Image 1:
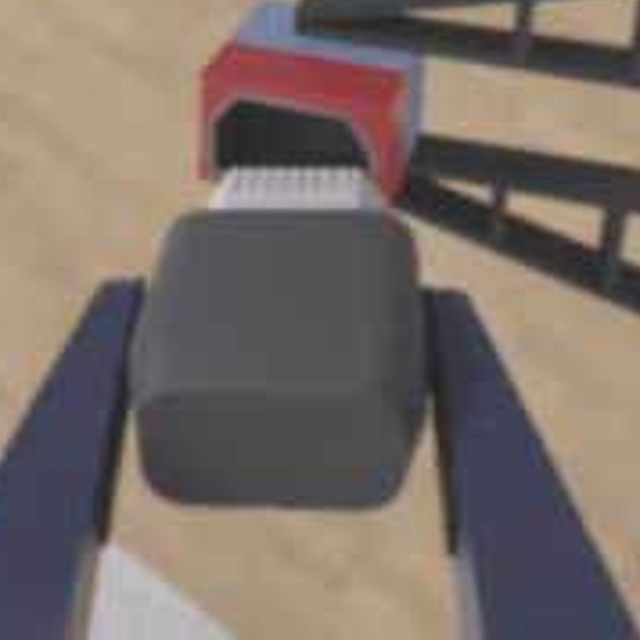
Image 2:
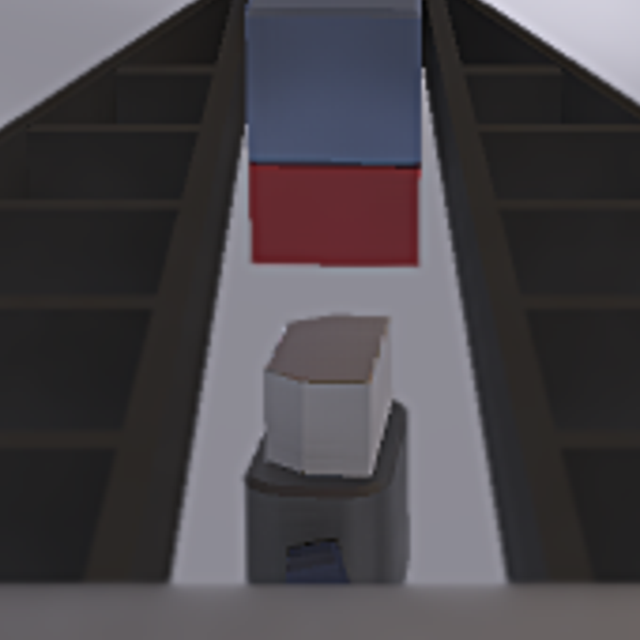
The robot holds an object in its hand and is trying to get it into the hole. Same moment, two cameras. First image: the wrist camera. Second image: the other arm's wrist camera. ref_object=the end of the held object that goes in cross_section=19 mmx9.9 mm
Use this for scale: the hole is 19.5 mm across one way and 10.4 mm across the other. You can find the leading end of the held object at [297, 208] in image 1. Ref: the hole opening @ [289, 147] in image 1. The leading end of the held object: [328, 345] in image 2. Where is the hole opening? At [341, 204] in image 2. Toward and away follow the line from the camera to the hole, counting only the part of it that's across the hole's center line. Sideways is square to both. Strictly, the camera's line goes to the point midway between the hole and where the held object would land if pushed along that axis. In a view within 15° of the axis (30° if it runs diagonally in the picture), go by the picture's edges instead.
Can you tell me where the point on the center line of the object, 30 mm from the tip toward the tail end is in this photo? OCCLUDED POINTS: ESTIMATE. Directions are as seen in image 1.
[269, 451]

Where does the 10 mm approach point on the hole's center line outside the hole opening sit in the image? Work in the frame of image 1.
[260, 195]

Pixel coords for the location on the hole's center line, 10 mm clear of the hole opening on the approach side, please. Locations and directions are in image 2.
[342, 299]

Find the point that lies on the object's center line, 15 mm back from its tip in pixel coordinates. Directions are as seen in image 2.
[330, 501]

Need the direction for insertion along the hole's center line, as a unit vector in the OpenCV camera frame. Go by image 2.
[-0.01, -0.94, -0.34]

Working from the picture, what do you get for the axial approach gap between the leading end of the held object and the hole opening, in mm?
12.0 mm

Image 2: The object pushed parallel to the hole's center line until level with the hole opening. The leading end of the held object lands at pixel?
[327, 229]

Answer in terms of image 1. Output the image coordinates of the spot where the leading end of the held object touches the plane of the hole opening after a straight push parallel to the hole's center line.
[329, 147]

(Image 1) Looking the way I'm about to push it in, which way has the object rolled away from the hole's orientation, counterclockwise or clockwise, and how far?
Counterclockwise, 4.4°.

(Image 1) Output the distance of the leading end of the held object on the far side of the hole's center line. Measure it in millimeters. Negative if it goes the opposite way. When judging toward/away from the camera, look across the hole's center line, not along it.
-2.9

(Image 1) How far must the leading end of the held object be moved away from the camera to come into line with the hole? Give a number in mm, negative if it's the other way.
2.9

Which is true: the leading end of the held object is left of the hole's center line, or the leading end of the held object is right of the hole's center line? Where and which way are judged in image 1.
right

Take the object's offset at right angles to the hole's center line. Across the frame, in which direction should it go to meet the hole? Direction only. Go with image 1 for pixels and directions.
left

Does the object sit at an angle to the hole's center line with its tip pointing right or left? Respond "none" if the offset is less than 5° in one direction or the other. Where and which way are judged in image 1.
left
